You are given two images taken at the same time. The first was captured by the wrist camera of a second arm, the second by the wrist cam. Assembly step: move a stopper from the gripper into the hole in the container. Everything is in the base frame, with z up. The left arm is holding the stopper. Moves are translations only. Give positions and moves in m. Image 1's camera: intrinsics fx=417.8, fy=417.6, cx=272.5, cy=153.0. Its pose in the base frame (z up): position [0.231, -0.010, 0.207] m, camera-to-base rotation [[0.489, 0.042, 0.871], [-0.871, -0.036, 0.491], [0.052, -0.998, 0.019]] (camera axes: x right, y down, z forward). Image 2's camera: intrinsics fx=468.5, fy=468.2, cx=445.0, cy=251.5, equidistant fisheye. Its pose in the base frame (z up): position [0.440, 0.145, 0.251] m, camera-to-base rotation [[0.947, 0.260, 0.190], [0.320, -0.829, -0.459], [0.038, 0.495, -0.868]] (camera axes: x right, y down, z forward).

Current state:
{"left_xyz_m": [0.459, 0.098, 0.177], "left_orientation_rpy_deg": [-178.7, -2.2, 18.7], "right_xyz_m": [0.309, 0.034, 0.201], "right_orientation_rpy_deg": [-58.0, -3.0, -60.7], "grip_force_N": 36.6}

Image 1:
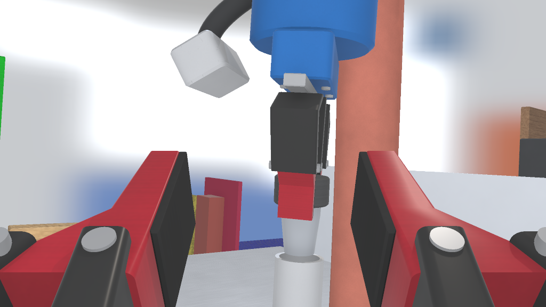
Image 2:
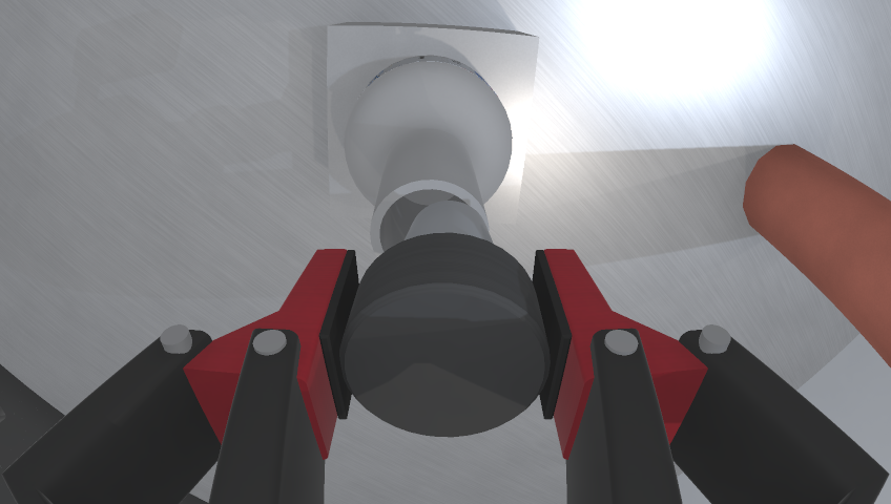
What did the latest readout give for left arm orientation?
[-178.7, -2.2, 18.7]
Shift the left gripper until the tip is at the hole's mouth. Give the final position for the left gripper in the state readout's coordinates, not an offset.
[0.455, 0.096, 0.175]
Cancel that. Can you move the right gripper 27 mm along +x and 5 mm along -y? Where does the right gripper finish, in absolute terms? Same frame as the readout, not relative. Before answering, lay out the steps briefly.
Now at [0.309, 0.034, 0.201]
Move by [0.027, -0.005, 0.000]
x: 0.309 + 0.027 = 0.336
y: 0.034 - 0.005 = 0.029
z: 0.201 + 0.000 = 0.201
Final answer: [0.336, 0.029, 0.201]
